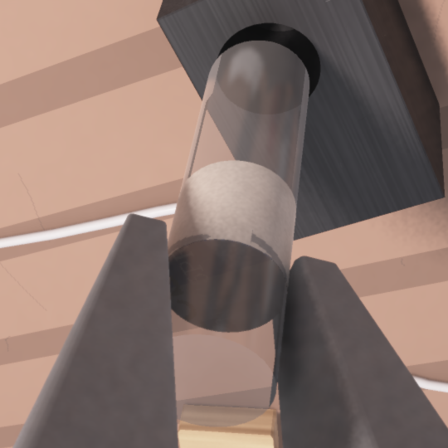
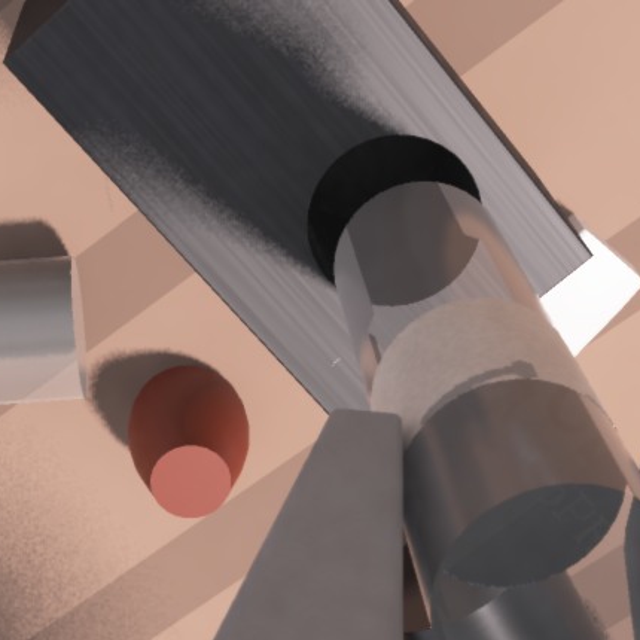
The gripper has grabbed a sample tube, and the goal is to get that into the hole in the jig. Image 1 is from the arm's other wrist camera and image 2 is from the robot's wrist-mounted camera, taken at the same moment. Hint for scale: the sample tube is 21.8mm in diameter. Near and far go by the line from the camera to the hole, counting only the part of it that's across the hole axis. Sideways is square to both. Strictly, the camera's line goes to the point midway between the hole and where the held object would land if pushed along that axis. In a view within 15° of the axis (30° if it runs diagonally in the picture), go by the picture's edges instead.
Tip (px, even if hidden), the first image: [258, 83]
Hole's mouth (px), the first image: [267, 70]
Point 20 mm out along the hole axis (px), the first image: [259, 120]
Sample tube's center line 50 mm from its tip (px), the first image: [232, 231]
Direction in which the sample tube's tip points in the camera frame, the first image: [0.23, -0.70, 0.67]
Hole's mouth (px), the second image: [394, 222]
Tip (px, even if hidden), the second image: [418, 263]
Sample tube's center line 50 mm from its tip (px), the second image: [484, 421]
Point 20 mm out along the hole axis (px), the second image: [415, 272]
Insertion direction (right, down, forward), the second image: [-0.04, -0.48, 0.87]
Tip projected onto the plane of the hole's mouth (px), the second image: [407, 239]
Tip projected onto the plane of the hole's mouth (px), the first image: [262, 59]
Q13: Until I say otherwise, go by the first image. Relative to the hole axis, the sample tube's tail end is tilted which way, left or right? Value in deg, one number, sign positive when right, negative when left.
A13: 0
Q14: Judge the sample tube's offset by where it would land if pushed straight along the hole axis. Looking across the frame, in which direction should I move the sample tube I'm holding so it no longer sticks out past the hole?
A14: To the right.
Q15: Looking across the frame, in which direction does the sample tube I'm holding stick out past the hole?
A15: To the left.
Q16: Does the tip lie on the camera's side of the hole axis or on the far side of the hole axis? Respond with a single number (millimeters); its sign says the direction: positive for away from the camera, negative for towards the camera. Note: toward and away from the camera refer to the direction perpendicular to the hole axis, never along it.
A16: -2.5
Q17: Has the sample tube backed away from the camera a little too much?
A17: No
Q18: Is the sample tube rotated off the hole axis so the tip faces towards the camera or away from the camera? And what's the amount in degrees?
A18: 0°
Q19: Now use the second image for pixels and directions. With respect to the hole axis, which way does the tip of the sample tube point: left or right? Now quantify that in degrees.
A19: 0°
